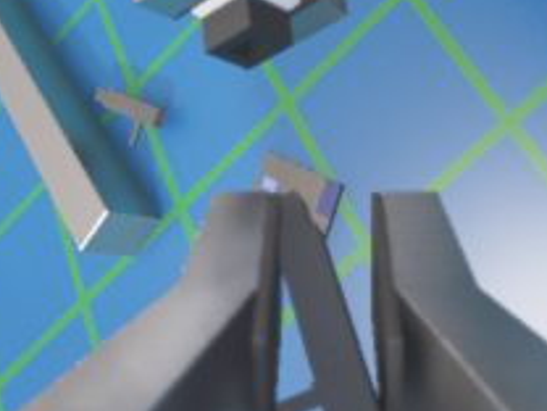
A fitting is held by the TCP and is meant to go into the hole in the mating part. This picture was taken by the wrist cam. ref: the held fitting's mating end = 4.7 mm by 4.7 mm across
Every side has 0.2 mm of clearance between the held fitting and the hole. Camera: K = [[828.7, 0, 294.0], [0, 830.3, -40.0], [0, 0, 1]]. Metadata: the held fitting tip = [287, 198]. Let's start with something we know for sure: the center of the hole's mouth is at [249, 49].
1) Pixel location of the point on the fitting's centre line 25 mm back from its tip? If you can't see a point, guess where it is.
[338, 366]
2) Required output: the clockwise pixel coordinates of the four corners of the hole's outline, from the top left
[227, 51], [249, 38], [270, 47], [249, 59]
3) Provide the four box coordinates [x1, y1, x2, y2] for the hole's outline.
[227, 38, 270, 59]
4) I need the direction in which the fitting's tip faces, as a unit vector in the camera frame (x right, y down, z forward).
[-0.28, -0.71, 0.65]
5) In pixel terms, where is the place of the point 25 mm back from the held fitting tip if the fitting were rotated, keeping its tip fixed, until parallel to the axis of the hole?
[309, 378]
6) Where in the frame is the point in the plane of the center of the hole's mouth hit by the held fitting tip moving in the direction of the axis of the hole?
[267, 48]
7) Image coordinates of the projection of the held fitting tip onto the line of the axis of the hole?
[266, 200]
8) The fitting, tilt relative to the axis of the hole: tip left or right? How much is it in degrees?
Left, 9°
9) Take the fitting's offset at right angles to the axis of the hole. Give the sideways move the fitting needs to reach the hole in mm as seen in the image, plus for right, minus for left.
-3.2 mm
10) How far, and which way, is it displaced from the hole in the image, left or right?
3.2 mm right
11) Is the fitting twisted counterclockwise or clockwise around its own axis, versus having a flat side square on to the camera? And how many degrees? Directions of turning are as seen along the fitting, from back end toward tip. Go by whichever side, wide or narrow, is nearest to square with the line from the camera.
Can't tell exactly from this view: somewhere between 2° counterclockwise and 43° counterclockwise. I'd look again from closer, or from another side.
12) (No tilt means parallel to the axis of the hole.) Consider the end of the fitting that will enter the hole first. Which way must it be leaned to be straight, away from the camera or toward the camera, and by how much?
Toward the camera, 7°
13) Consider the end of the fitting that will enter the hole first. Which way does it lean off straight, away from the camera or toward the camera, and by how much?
Away from the camera, 7°
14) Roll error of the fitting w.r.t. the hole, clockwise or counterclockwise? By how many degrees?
Hard to tell from this view: somewhere between 53° clockwise and 13° clockwise. A closer look or another angle would help.
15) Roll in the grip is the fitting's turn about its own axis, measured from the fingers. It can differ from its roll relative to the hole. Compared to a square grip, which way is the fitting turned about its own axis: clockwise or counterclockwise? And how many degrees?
Can't tell exactly from this view: probably between 13° clockwise and 28° counterclockwise. I'd look again from closer, or from another side.
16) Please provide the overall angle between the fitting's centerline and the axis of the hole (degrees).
11°
